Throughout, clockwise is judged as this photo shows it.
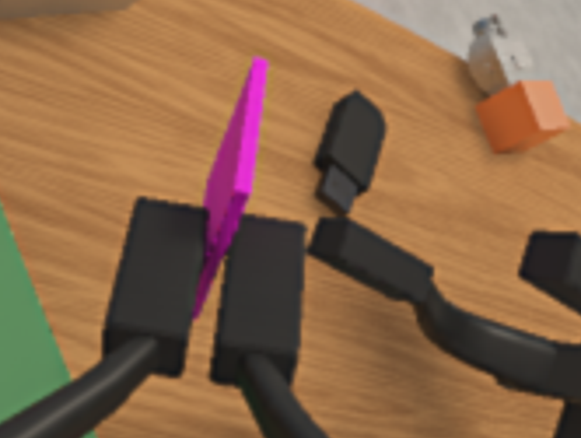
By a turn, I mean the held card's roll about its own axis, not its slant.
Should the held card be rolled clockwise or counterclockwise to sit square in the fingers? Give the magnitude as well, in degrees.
Counterclockwise, 10.1°
